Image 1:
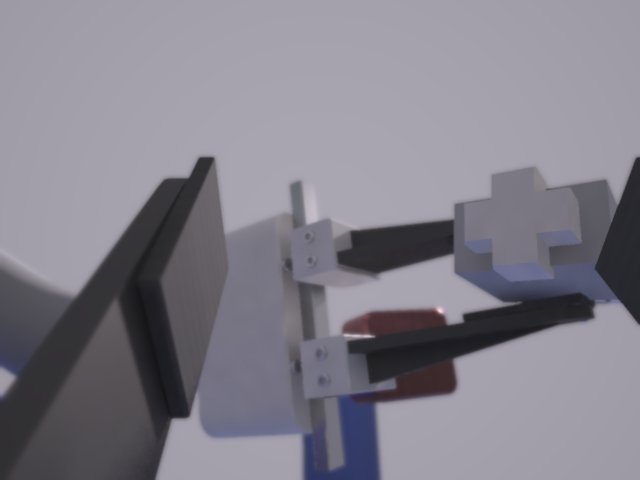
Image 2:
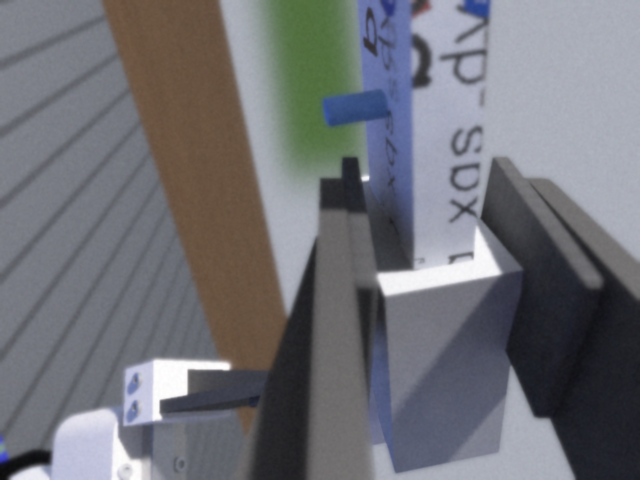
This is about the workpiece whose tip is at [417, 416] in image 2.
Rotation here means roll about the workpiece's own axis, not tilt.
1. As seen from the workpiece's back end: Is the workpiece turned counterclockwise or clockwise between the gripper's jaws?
counterclockwise
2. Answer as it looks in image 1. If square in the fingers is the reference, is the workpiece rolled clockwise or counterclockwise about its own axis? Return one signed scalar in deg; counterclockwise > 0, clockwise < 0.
-8
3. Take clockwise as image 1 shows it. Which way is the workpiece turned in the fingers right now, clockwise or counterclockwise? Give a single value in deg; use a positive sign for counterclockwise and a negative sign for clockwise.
-8
